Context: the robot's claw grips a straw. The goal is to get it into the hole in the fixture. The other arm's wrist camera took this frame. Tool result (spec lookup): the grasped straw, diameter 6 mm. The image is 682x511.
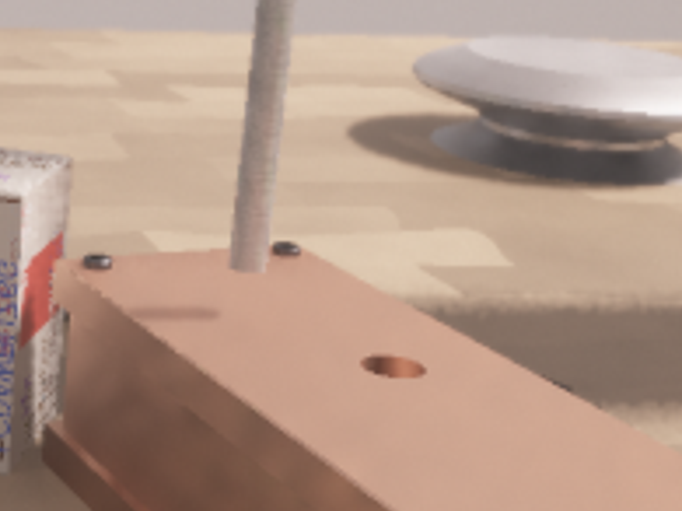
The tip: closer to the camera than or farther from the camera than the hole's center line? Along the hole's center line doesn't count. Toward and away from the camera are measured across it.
farther
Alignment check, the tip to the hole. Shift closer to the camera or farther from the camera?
closer
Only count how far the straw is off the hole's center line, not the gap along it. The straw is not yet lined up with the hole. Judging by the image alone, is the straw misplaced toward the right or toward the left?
Toward the left
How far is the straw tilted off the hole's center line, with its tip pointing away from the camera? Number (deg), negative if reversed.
-2
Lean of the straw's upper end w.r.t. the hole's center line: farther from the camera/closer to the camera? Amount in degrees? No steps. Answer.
farther, 2°
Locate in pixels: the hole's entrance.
[393, 366]
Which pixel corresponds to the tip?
[246, 268]
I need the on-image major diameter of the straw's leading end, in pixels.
38 px
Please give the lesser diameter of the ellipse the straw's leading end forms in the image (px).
10 px
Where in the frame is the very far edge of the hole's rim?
[392, 355]
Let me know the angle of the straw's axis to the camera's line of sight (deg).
75°
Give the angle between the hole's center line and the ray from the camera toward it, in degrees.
71°
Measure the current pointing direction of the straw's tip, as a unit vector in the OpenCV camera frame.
[-0.08, 0.96, 0.26]
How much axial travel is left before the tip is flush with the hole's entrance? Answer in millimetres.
7.4 mm
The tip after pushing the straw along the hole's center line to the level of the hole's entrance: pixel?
[242, 312]
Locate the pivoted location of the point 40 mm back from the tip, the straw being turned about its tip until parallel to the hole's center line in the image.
[271, 13]
